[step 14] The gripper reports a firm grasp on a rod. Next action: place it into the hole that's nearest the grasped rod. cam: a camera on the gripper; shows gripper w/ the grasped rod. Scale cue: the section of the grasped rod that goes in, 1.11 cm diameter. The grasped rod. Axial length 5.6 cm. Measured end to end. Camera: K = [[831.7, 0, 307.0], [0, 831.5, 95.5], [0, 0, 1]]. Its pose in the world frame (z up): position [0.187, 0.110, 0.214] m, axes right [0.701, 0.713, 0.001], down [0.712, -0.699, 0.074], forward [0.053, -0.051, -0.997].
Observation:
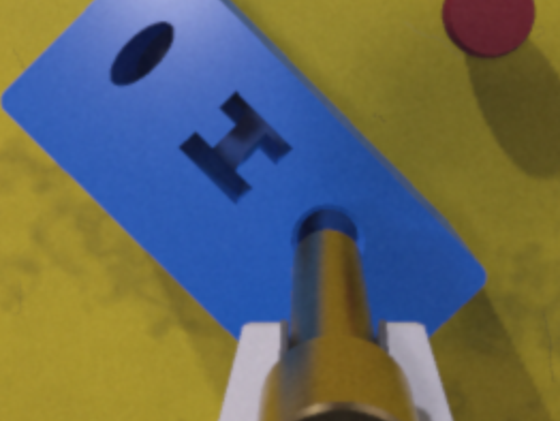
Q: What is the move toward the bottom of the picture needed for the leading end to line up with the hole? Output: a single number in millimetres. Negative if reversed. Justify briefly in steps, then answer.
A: Leading end at [327, 260], hole at [328, 240]
Gap along the axis ≈ 39.1 mm
Pushed straight in, it lands at [322, 208]
Its miss has a component of 31.9 px toward the top of the picture
Scale that way ≈ 4.77 px/mm
Offset = 31.9 / 4.77 = 6.7 mm
Answer: 6.7

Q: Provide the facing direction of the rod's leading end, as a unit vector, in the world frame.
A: [-0.08, 0.08, -0.99]

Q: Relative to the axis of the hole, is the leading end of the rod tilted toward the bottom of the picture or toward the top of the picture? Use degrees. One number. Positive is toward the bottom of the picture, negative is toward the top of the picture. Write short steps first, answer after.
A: Leading end at [327, 260]
30 mm back along its center line: [332, 352]
If it were straight, that would be at [333, 326]
The difference has a component of 26.8 px toward the bottom of the picture
At about 7.89 px/mm, that's 26.8 / 7.89 = 3.4 mm
Its back end leans asin(3.4 / 30) = 7° that way, so its leading end points toward the top of the picture
Answer: -7

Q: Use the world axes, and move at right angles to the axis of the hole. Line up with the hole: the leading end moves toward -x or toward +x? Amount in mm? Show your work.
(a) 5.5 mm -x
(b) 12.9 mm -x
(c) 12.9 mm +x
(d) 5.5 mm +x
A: Move to the right ≈ 1.1 mm, along [0.70, 0.71, 0.00]
Move toward the bottom of the picture ≈ 6.7 mm, along [0.71, -0.70, 0.00]
x: 1.1 × 0.7 + 6.7 × 0.71 = 5.5 mm
Answer: d

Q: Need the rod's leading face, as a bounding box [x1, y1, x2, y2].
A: [300, 234, 353, 285]

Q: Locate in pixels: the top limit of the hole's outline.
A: [328, 210]

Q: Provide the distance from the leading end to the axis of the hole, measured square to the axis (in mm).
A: 6.8 mm
